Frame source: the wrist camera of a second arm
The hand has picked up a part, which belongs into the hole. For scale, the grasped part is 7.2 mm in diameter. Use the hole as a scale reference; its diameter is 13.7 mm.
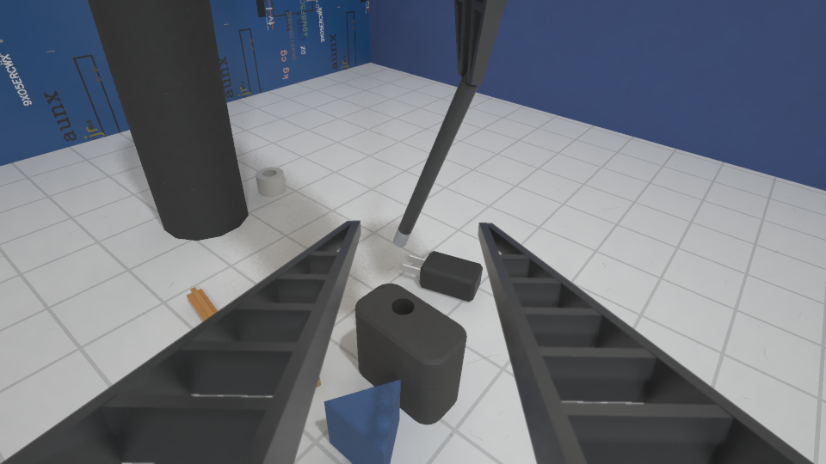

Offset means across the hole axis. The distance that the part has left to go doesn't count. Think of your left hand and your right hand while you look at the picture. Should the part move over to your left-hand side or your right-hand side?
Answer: It should move over to the right-hand side.
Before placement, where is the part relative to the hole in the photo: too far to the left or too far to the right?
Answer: It's too far to the left.
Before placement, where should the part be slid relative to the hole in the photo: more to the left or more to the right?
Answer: It should be slid more to the right.
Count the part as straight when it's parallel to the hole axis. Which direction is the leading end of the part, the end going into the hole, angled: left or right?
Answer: left
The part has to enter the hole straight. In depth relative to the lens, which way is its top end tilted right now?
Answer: Toward the lens
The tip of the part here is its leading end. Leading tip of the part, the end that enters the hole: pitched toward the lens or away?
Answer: Away
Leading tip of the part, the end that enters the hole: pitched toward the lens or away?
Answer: Away
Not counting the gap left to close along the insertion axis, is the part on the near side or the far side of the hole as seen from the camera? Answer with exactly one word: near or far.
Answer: far
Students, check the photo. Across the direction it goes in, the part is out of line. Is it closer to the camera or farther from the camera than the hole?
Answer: Farther
